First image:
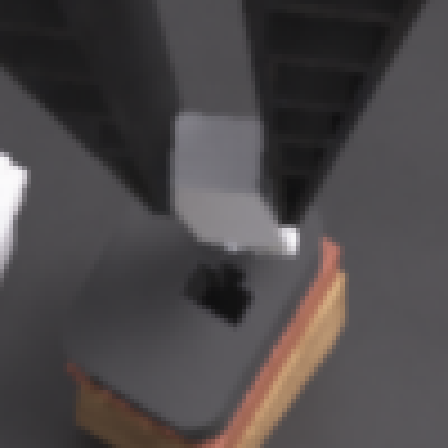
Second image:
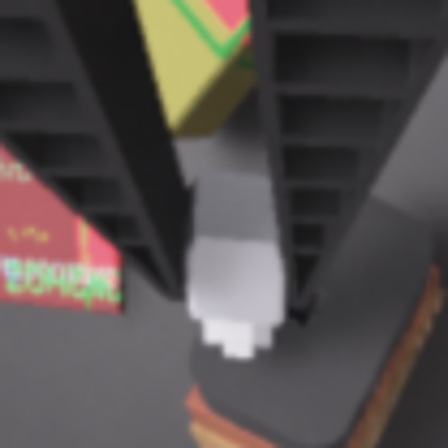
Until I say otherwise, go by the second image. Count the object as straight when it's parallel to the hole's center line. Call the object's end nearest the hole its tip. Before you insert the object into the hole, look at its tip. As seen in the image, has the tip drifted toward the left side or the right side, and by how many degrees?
The left side, 6 degrees

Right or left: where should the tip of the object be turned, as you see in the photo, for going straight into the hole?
right

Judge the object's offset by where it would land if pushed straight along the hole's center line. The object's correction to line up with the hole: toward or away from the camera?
Away

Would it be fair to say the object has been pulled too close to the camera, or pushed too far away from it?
pulled

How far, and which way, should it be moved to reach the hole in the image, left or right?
9 mm right

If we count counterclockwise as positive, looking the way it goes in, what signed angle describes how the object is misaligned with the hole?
25°

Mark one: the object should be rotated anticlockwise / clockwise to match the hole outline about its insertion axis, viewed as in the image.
clockwise

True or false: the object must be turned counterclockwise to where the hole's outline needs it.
False

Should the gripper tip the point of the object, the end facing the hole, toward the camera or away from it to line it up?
Away from it
